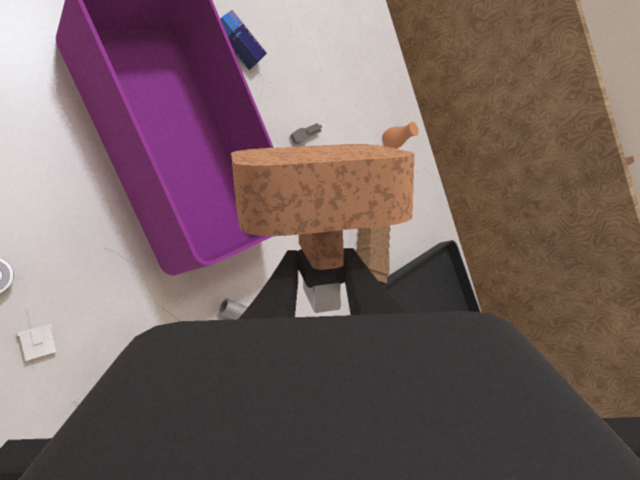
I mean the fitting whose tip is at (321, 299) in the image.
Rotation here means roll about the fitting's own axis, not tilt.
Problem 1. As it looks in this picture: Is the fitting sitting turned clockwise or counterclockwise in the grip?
counterclockwise

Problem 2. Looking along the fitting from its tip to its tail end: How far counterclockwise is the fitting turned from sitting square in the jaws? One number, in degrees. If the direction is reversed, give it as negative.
-12.3
